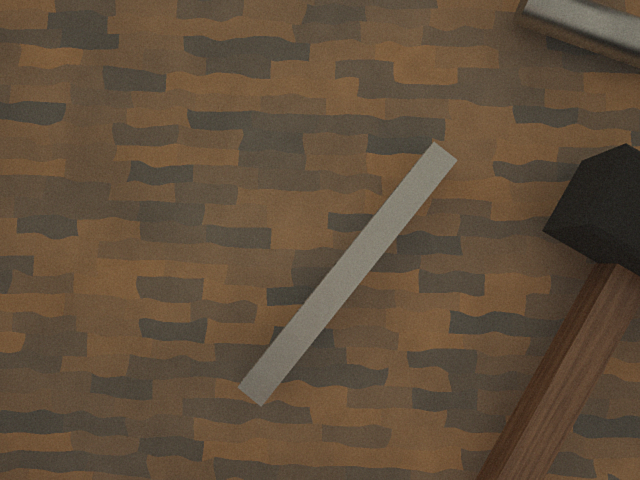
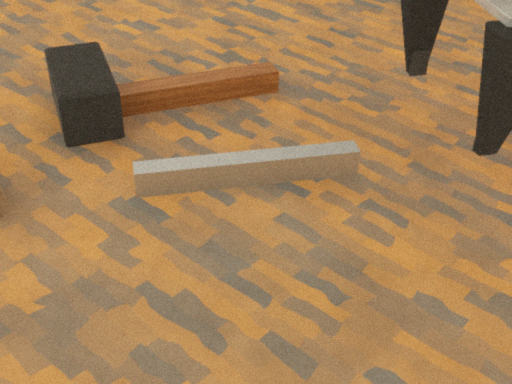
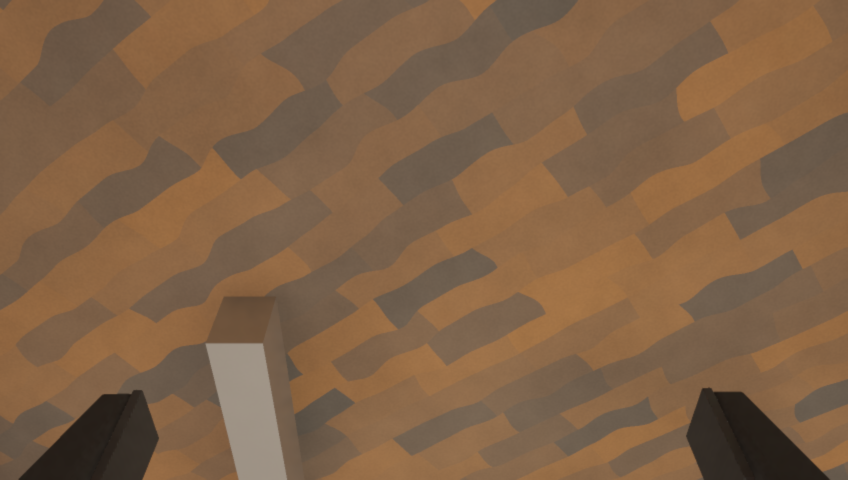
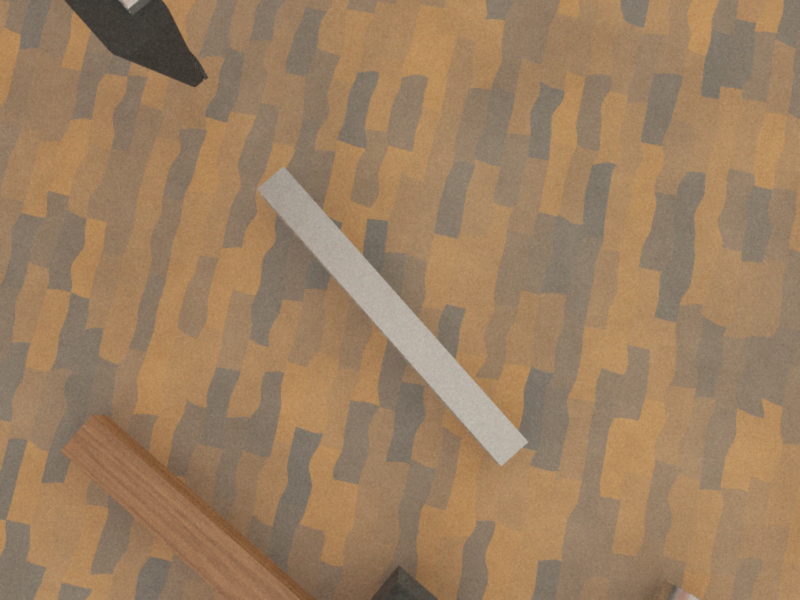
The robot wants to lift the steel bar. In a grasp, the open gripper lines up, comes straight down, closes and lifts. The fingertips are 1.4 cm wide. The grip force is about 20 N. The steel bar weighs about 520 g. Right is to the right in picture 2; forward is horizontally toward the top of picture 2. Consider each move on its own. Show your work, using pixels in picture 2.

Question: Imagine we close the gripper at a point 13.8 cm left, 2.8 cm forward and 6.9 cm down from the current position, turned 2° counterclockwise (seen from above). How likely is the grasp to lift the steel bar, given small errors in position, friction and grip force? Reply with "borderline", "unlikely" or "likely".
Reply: Open fingertips: (231, 131) and (263, 204)
Their height above the table: 1.4 cm
Way in: clear.
The fingers overlap it by 0.8 cm from their tips.
Width at the pads: 1.7 cm
Once gripped, the pads press on it head-on.
Weight: about 520 g
Center of mass: (248, 168), 0.2 cm horizontally from the middle of where it's gripped
The pads can hold that.
Answer: likely

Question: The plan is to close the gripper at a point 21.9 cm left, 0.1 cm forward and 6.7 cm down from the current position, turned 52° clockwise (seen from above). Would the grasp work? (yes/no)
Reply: Open fingertips: (81, 215) and (185, 155)
Their height above the table: 1.5 cm
Way in: clear.
The fingers overlap it by 0.7 cm from their tips.
They only catch its edge, so the first finger pushes it aside.
Answer: no

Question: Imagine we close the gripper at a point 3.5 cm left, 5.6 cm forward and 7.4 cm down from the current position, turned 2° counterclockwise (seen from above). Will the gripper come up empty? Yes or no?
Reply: Open fingertips: (349, 121) and (397, 189)
Their height above the table: 0.9 cm
Way in: clear.
Between the pads: nothing. They close 0.9 cm to the side of it.
Answer: Yes

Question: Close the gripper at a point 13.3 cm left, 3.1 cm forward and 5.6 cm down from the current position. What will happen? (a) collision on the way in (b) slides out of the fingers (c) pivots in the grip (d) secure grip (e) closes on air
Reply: Open fingertips: (239, 117) and (266, 188)
Their height above the table: 2.7 cm
Way in: clear.
Between the pads: nothing. They close 0.4 cm short of it.
Answer: e
